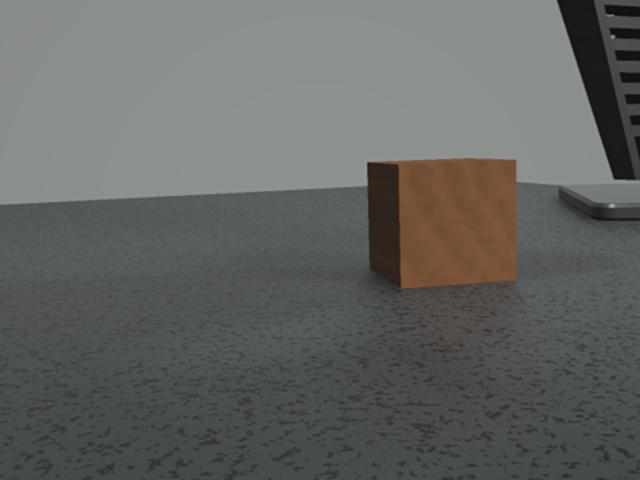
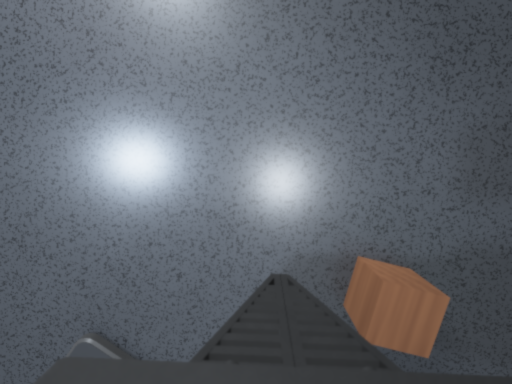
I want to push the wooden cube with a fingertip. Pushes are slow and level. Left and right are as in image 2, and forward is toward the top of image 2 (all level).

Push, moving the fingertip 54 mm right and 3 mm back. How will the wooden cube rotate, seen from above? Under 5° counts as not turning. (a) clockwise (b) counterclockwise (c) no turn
a

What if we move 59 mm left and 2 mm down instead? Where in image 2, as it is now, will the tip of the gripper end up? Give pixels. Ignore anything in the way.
(173, 278)
